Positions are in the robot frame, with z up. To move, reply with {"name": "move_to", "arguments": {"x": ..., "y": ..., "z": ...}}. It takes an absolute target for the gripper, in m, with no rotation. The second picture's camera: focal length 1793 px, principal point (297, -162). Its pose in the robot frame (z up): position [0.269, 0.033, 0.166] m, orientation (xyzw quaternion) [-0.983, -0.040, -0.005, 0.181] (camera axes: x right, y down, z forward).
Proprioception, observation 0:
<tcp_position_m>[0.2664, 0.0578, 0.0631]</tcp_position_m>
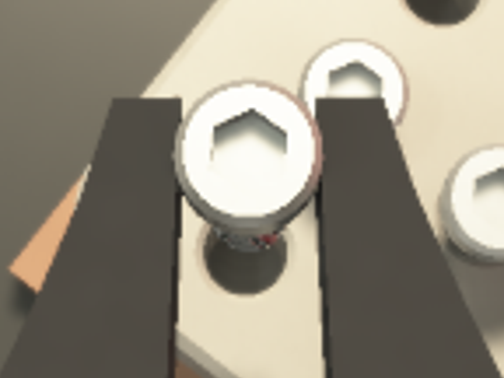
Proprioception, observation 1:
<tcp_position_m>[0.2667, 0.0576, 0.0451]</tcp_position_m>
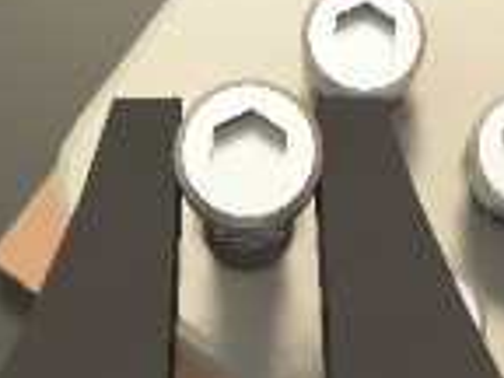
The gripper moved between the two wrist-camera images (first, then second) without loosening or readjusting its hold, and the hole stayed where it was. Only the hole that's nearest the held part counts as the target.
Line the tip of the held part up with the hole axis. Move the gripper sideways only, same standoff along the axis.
{"name": "move_to", "arguments": {"x": 0.2666, "y": 0.0575, "z": 0.0451}}
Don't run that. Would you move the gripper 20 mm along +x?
{"name": "move_to", "arguments": {"x": 0.2867, "y": 0.0576, "z": 0.0451}}
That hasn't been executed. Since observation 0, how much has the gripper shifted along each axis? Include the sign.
[0.0003, -0.0002, -0.0180]
